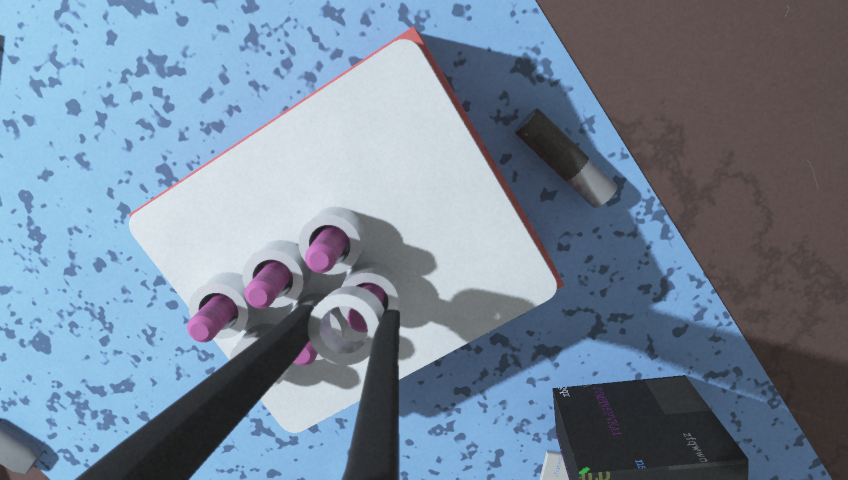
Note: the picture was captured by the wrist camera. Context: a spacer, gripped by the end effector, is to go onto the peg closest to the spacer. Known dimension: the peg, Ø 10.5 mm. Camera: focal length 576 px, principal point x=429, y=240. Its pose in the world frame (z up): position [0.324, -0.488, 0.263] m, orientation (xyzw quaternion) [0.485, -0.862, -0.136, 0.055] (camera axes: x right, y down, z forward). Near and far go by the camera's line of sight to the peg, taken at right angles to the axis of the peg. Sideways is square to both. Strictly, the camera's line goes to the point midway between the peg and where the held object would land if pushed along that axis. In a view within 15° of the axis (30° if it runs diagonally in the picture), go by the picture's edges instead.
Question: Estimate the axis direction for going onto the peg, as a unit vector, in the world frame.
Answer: [0.00, 0.00, -1.00]

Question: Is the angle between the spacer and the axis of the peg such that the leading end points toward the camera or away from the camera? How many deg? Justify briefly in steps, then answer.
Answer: Leading end at x=352, y=319
10 mm back along its center line: x=345, y=327
If it were straight, that would be at x=347, y=332
The difference has a component of 3.8 px toward the camera
At about 2.86 px/mm, that's 3.8 / 2.86 = 1.3 mm
Its tail end leans asin(1.3 / 10) = 7° that way, so its leading end points away from the camera
Answer: 7° away

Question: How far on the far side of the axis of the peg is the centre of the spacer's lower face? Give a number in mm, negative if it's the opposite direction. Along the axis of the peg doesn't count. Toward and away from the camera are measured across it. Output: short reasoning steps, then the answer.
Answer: Leading end at x=352, y=319, peg at x=361, y=321
Gap along the axis ≈ 6.1 mm
Pushed straight on, it lands at x=355, y=311
Its miss has a component of 6.6 px toward the camera
Scale that way ≈ 2.65 px/mm
Offset = 6.6 / 2.65 = 2.5 mm
Answer: -2.5

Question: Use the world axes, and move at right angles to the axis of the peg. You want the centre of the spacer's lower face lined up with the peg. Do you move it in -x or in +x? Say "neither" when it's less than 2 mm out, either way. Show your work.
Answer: Move right ≈ 3.0 mm, along [-0.79, -0.61, 0.00]
Move away from the camera ≈ 2.5 mm, along [-0.61, 0.79, 0.00]
x: 3.0 × -0.79 + 2.5 × -0.61 = -3.9 mm
Answer: -x

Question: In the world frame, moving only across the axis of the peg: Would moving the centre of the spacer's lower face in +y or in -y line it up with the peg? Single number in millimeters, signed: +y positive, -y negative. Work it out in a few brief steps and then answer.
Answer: Move right ≈ 3.0 mm, along [-0.79, -0.61, 0.00]
Move away from the camera ≈ 2.5 mm, along [-0.61, 0.79, 0.00]
y: 3.0 × -0.61 + 2.5 × 0.79 = 0.1 mm
Answer: 0.1
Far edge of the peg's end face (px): x=358, y=329
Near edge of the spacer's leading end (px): x=364, y=288
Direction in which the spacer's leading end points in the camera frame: [0.09, -0.13, 0.99]
